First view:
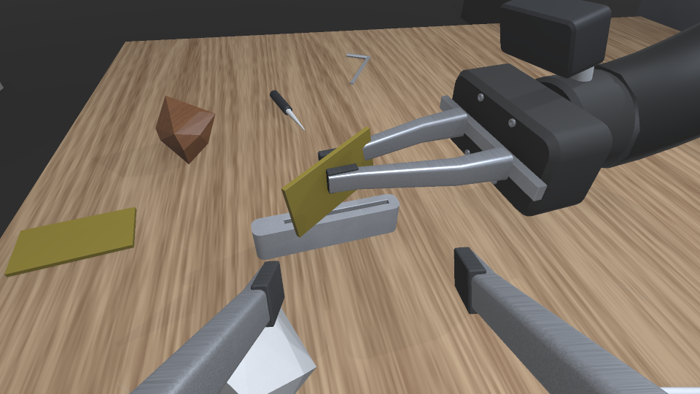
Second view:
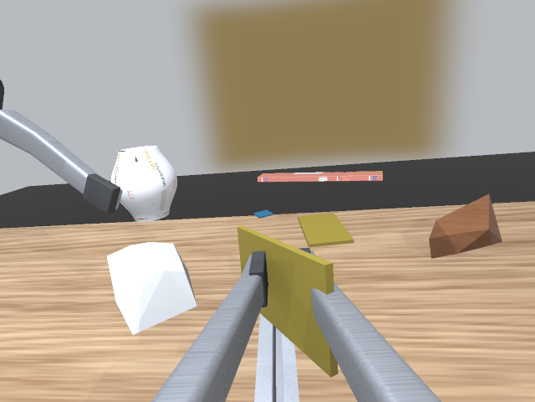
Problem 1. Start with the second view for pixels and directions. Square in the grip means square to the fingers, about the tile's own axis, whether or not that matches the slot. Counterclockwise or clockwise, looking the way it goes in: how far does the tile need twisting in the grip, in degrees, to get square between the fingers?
clockwise, 30.1 degrees
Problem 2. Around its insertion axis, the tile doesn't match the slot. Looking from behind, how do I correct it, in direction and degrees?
Clockwise by 30.1°
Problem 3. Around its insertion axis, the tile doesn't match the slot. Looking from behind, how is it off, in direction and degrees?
Counter-clockwise by 30.1°
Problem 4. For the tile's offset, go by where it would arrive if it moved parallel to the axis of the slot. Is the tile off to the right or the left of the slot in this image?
The right
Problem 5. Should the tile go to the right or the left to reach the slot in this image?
The left
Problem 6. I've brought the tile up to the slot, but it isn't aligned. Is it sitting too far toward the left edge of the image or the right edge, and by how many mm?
The right edge, 1.8 mm
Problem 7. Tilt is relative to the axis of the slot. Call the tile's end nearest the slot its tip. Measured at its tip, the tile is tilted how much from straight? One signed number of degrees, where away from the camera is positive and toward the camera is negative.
-8.4°
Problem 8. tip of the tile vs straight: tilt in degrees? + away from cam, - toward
-8.4°
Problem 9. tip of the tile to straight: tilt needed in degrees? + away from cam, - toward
+8.4°
